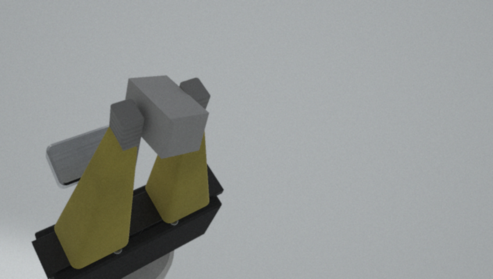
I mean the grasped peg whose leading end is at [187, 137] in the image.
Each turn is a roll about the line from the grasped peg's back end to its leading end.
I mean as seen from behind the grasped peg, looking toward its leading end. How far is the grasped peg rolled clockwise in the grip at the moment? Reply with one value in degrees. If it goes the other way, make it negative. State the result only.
-14
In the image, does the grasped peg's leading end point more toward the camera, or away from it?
Toward
